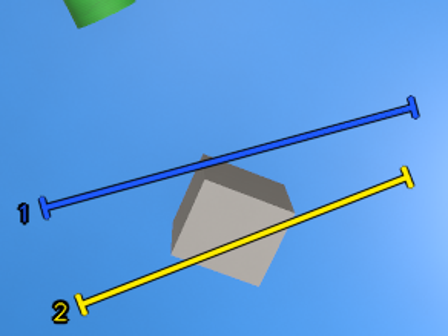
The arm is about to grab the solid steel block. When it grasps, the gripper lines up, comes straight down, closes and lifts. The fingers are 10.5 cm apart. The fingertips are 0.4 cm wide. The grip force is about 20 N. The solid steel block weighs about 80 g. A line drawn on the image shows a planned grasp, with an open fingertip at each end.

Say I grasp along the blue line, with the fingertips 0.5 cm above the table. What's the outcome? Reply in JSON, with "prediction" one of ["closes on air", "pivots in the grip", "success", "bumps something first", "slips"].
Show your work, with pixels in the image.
Open fingertips: [44, 207] and [413, 107]
Way in: clear.
The fingers overlap it by 1.3 cm from their tips.
They meet a corner or a slope.
That's too steep for friction to hold.
Answer: {"prediction": "slips"}
